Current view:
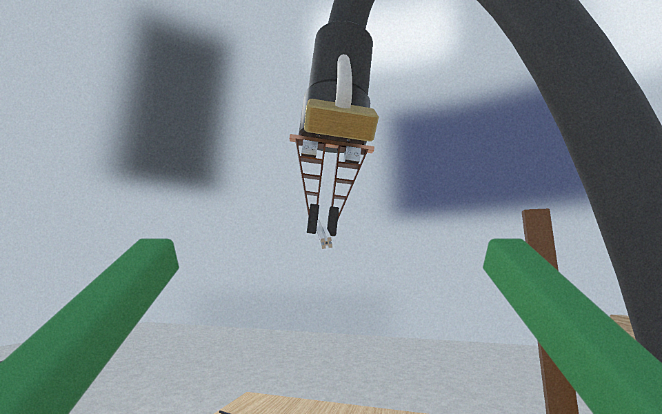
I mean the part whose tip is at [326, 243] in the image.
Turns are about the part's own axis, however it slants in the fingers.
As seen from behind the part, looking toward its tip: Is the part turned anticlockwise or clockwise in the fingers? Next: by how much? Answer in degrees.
Clockwise, 16.2°
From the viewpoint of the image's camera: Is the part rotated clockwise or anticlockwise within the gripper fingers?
Anticlockwise
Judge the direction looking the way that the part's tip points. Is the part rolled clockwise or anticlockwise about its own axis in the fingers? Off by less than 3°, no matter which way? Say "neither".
Clockwise
